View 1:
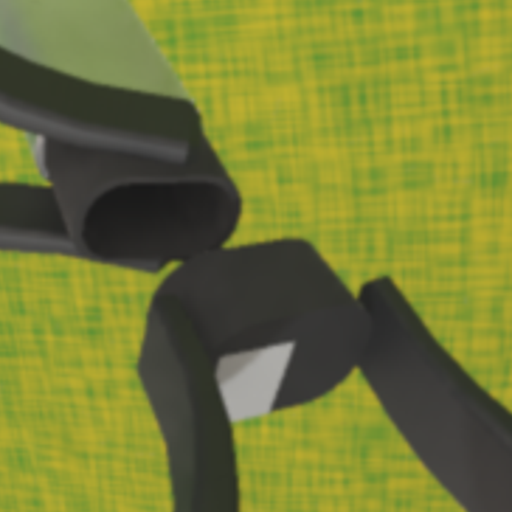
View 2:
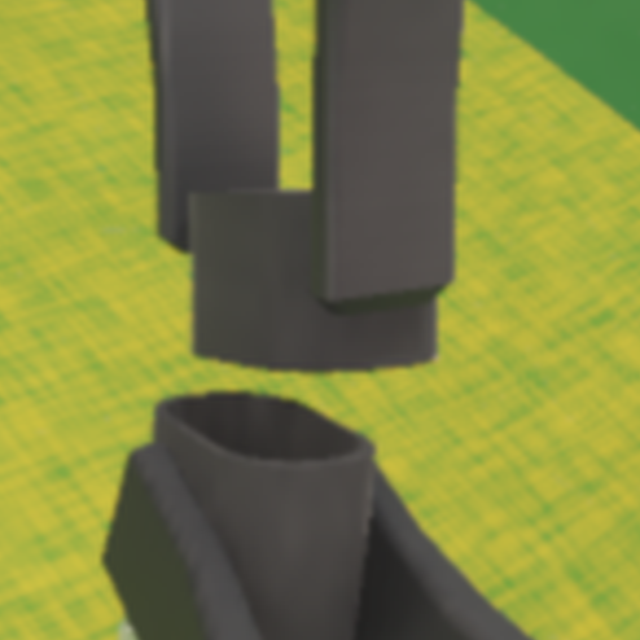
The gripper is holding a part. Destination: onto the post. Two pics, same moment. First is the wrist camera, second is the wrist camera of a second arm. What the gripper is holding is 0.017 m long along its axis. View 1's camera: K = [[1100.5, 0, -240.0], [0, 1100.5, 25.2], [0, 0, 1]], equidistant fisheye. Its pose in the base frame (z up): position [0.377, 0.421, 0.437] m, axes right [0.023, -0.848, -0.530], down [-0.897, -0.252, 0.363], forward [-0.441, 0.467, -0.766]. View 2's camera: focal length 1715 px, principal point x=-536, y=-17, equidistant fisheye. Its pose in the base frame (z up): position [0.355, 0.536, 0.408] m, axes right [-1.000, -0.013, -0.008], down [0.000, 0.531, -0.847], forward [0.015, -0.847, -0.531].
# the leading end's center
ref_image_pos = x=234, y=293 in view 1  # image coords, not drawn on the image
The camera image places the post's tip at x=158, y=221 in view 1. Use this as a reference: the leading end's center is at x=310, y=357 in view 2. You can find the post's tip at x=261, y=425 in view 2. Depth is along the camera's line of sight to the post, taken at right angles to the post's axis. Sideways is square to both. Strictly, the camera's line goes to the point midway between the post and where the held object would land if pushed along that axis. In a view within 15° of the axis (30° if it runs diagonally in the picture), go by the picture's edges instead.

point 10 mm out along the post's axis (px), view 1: x=178, y=262
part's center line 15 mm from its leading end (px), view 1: x=277, y=355
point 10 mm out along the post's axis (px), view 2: x=269, y=320
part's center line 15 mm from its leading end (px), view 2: x=310, y=212
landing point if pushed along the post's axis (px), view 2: x=308, y=378
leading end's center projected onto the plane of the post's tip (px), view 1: x=230, y=284
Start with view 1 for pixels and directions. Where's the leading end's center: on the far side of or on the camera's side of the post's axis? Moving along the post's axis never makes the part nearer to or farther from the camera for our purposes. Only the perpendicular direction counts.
far side
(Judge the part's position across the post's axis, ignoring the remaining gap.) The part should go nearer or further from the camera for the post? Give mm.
Nearer, 19.5 mm.
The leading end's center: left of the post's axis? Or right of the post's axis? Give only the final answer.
right
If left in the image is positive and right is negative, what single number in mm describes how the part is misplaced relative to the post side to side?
-5.6 mm
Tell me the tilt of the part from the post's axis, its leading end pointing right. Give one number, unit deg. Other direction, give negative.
-6
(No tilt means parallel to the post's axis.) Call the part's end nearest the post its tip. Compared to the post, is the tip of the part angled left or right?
Left.
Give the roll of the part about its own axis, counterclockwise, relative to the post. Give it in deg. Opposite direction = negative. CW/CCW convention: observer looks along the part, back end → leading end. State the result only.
1
